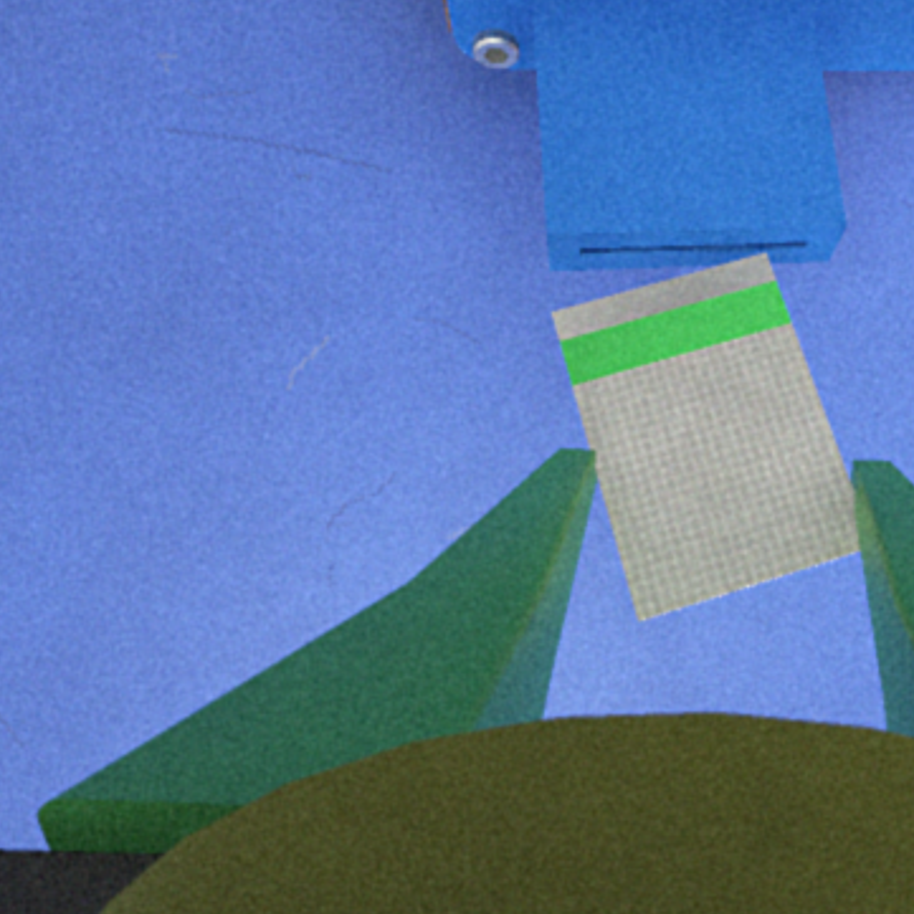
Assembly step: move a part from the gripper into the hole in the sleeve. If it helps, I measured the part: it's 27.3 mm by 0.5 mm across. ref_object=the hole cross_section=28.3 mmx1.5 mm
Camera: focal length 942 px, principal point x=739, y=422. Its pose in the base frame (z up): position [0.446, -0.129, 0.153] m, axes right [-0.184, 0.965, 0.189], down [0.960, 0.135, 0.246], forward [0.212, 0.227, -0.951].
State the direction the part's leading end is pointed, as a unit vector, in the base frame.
[-0.74, -0.34, -0.57]
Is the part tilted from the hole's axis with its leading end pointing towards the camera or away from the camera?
Away
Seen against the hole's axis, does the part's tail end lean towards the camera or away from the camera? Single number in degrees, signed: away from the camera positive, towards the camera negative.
-3
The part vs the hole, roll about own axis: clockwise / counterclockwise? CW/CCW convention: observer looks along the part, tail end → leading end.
Counterclockwise
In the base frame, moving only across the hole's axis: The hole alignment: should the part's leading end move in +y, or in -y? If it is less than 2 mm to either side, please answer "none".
+y
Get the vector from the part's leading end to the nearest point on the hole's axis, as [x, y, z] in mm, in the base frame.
[-1.1, 4.8, 0.2]
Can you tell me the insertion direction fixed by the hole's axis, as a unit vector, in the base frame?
[-0.83, -0.17, -0.52]
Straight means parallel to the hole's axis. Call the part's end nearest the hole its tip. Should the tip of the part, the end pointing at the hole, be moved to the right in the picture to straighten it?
Yes
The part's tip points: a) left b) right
a
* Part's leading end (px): x=660, y=282
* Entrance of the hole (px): x=696, y=249
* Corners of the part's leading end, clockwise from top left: x=556, y=310, x=761, y=253, x=760, y=256, x=557, y=312
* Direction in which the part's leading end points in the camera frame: [-0.30, -0.90, 0.31]
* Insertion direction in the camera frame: [-0.11, -0.95, 0.28]
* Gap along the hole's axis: 0.43 cm
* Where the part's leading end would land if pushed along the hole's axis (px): x=657, y=251
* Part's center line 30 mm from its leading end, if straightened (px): x=683, y=523
